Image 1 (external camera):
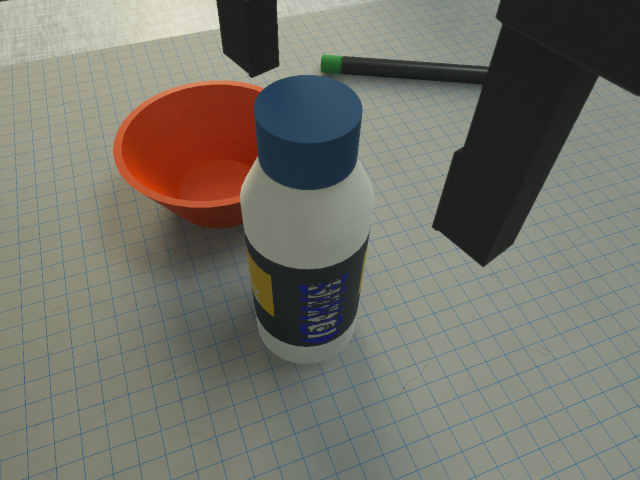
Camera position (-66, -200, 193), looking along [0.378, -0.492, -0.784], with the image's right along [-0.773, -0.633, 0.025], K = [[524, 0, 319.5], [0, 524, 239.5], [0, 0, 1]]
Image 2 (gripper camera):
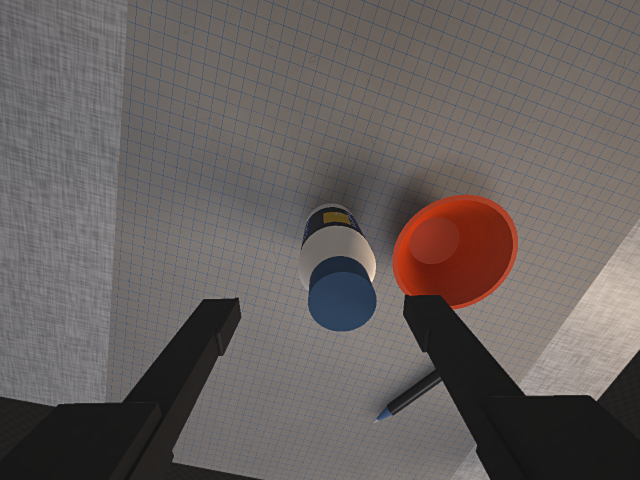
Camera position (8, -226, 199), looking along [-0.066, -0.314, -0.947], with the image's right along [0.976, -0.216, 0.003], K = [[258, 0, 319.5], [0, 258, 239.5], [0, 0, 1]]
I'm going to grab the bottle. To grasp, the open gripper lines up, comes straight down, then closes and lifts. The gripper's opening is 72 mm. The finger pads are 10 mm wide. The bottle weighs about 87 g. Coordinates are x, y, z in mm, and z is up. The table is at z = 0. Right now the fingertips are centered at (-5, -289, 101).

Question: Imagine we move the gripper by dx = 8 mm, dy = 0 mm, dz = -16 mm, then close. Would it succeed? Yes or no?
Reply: Yes

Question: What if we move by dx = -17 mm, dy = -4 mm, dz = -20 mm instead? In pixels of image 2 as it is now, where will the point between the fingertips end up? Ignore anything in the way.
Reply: (291, 297)

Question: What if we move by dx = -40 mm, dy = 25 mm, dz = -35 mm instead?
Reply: (239, 245)

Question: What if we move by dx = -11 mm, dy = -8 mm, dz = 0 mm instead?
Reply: (302, 325)
